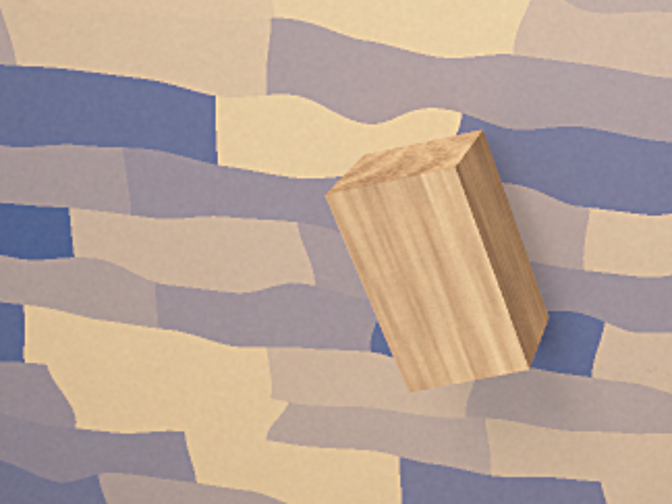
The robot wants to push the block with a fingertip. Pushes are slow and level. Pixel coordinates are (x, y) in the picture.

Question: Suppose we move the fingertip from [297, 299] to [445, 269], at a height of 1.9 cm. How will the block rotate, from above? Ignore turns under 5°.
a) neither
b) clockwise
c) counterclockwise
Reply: a
